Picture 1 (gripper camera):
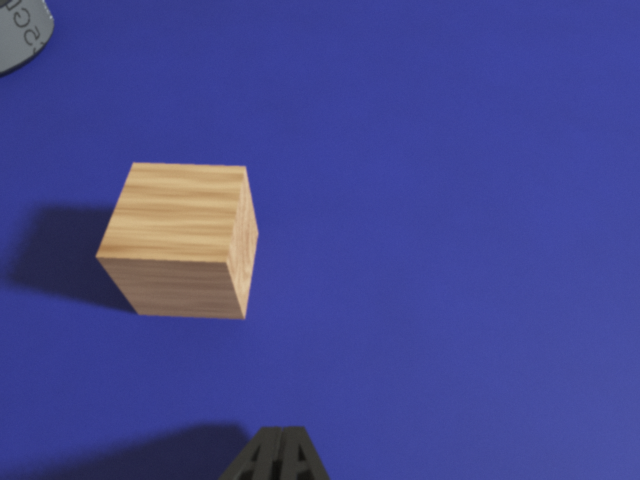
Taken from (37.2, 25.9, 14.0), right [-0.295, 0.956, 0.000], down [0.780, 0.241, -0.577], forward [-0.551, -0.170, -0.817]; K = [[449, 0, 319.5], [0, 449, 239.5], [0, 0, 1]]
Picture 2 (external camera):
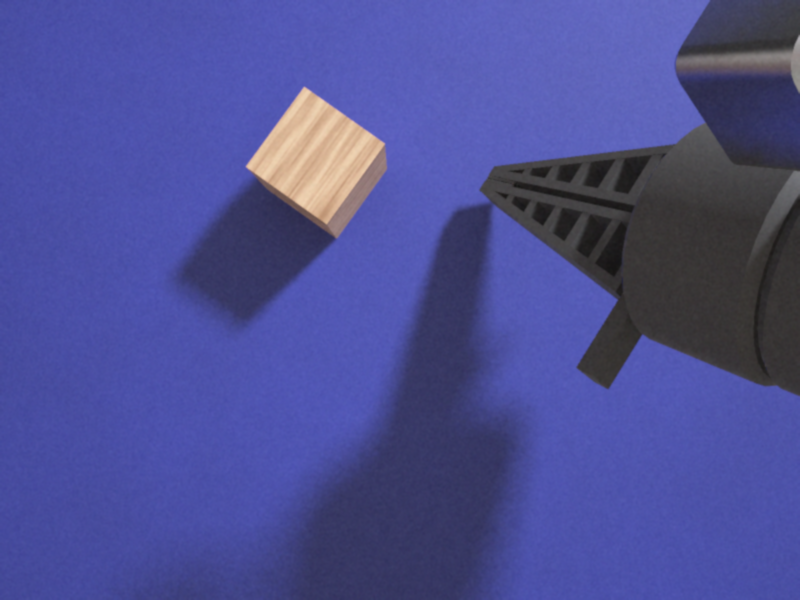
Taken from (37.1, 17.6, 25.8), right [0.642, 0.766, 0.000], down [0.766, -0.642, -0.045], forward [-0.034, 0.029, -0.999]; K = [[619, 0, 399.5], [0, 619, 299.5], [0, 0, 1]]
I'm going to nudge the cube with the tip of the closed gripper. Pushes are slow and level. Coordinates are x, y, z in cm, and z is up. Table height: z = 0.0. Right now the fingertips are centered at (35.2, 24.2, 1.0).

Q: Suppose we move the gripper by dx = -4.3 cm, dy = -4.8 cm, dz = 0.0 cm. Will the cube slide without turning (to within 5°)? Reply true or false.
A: true

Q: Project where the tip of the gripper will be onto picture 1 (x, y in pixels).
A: (191, 271)

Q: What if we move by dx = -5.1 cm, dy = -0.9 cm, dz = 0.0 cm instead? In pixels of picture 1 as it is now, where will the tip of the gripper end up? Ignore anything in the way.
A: (308, 280)
